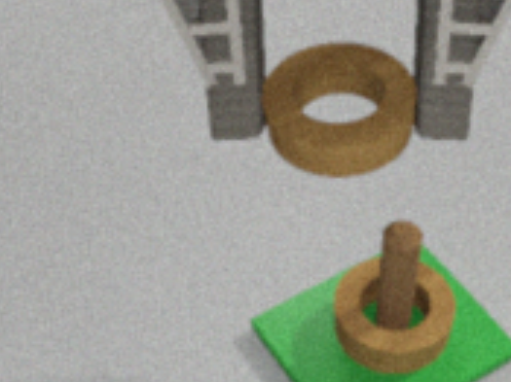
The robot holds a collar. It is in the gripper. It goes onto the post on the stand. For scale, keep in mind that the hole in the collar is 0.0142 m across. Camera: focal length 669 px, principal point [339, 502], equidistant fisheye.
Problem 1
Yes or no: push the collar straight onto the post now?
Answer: No. Tilt the collar's top 10.6 degrees to the far side, pivoting on its lower end. Shift the collar 11.3 mm right and 10.7 mm to the near side. Then push it straight on.
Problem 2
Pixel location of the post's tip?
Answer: [403, 228]
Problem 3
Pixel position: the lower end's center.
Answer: [340, 123]
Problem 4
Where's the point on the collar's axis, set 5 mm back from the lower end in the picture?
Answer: [339, 103]
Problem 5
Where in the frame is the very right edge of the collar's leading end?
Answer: [413, 126]
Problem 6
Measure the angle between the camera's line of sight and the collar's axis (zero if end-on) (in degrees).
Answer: 41.8
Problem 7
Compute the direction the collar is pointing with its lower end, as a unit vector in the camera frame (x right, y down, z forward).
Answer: [0.03, 0.16, 0.99]
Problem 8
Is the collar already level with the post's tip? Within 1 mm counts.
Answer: no
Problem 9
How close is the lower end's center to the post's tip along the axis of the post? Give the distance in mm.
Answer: 13.7 mm
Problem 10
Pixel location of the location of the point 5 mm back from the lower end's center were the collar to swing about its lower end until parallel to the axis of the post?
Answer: [340, 99]
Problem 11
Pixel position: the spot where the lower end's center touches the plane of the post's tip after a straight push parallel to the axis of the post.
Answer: [340, 182]
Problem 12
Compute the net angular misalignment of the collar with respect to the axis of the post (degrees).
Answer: 10.7
